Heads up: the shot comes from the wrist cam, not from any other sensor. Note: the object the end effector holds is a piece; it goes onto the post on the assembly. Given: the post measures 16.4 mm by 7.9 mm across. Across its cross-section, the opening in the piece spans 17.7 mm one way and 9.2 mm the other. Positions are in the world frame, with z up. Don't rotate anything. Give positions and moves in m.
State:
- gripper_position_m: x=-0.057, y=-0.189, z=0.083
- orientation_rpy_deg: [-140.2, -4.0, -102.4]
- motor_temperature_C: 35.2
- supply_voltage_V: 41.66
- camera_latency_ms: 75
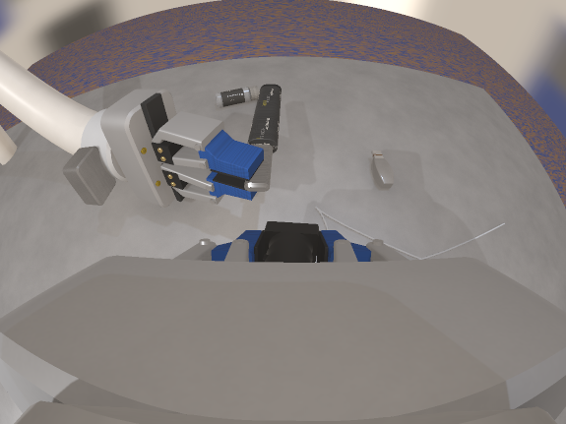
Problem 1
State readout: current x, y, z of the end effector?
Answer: x=-0.057, y=-0.189, z=0.083
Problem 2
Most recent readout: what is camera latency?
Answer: 75 ms
